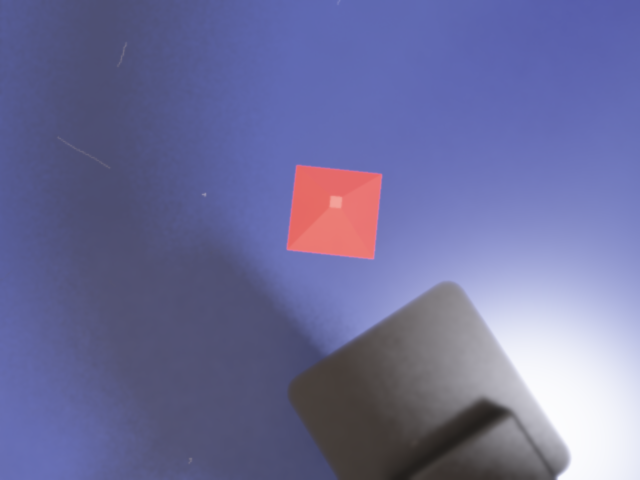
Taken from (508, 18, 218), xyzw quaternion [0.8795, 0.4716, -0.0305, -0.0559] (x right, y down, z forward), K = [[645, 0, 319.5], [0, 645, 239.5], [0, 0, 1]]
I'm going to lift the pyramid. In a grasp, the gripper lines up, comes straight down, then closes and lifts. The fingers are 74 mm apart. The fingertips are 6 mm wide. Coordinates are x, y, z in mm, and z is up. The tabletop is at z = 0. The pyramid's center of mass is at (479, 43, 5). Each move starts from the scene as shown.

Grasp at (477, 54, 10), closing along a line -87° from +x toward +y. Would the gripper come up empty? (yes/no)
yes

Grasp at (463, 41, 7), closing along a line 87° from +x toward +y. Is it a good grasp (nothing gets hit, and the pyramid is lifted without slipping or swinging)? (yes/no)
no
